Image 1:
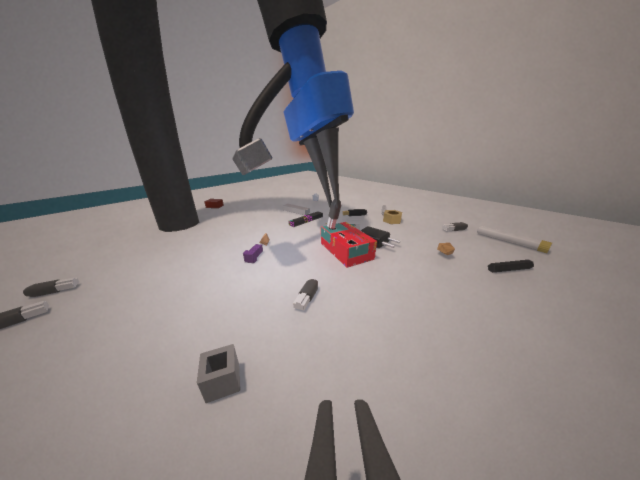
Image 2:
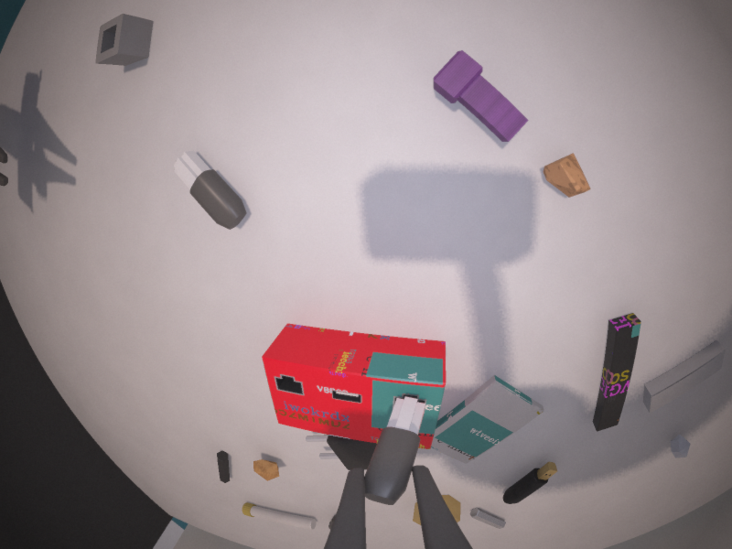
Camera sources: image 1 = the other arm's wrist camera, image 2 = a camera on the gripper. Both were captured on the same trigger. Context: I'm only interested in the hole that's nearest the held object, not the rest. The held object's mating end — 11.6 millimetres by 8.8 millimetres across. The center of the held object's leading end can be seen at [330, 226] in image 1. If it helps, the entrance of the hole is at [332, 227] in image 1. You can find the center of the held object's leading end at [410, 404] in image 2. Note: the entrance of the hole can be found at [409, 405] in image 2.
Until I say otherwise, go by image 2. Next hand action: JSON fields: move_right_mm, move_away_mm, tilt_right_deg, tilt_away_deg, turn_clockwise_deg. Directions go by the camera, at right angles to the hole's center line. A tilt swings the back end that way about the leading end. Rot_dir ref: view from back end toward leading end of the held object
{"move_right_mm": -0.6, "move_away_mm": 2.9, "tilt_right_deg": 8, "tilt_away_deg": -10, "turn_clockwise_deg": 1}
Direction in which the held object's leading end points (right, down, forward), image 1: [-0.19, 0.86, 0.48]
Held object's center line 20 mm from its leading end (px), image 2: [397, 447]
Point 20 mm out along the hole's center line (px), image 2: [403, 442]
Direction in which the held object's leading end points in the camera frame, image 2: [0.34, -0.52, 0.79]
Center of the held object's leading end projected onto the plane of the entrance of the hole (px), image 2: [411, 400]
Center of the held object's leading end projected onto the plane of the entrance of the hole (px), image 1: [330, 228]

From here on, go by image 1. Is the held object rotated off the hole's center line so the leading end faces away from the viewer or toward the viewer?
Away

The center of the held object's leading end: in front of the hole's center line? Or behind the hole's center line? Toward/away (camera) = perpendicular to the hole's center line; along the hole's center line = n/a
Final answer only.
In front

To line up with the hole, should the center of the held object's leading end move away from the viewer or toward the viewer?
Away
